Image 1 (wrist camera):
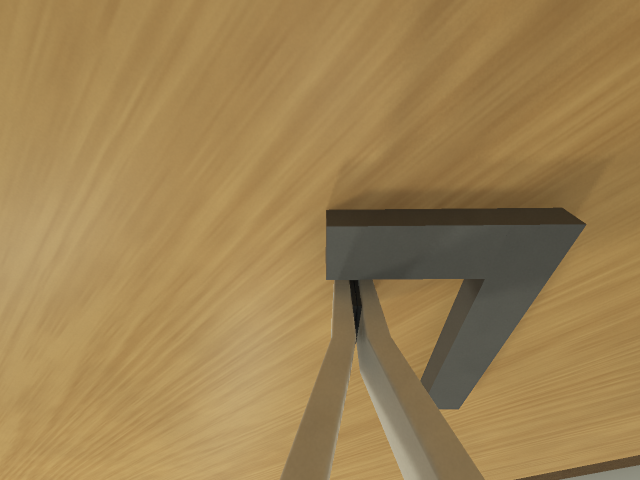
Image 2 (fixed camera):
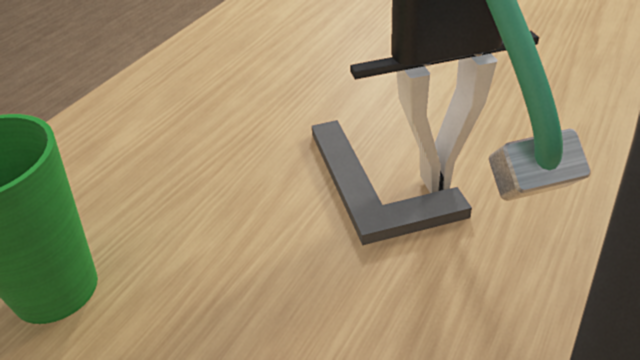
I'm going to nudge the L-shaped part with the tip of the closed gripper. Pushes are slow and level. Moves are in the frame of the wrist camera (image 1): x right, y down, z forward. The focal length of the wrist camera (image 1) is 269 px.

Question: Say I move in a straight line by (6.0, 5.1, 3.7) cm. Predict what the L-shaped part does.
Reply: It slides, and turns counterclockwise by about 15° (seen from above).

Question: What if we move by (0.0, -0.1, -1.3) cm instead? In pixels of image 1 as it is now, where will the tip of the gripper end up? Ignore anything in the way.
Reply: (355, 300)

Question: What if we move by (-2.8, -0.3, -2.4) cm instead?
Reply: (273, 303)
